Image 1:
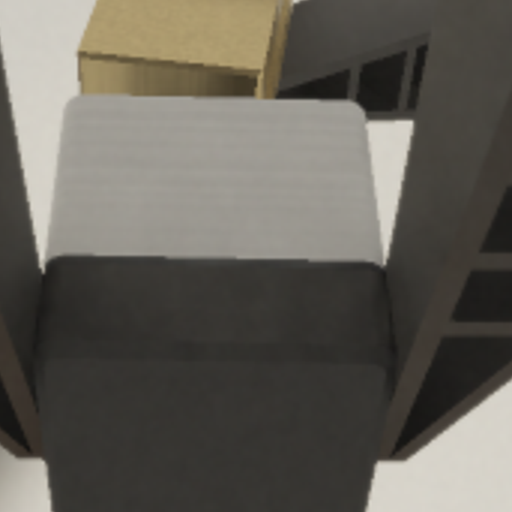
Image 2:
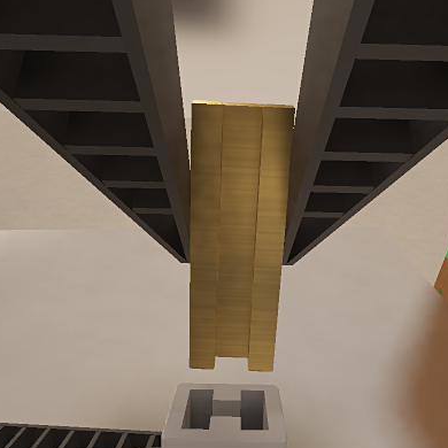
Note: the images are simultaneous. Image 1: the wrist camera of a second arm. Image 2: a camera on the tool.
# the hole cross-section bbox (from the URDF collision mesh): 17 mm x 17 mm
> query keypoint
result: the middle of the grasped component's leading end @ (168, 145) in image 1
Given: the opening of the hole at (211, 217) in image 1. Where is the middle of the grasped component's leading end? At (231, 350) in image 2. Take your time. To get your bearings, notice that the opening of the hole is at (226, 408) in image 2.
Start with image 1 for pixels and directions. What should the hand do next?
Swing the grasped component's tail end 8° left, pivoting on its tip. Move the grasped component 4 mm right and 1 mm towards the camera. Then push it straight in.
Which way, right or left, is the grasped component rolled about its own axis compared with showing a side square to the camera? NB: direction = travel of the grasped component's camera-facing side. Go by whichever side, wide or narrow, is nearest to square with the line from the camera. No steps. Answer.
left
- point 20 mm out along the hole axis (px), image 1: (211, 83)
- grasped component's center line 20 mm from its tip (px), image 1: (199, 32)
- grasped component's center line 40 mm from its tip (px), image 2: (240, 157)
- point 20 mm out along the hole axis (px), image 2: (227, 317)
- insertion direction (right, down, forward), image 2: [-0.02, 0.97, 0.23]
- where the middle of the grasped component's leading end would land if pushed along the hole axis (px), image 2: (230, 399)
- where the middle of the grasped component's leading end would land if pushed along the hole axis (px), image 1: (165, 225)
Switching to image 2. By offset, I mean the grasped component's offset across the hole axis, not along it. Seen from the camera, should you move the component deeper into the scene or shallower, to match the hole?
Shallower
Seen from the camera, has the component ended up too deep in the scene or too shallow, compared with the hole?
Too deep
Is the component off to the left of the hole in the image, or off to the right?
It's off to the right.
